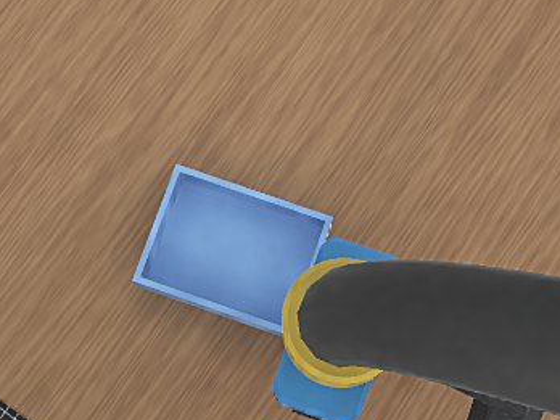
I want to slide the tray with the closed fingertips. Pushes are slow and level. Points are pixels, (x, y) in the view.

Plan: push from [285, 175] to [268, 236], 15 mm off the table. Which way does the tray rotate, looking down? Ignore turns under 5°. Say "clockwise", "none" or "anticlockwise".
clockwise

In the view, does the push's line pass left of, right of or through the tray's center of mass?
Right of it
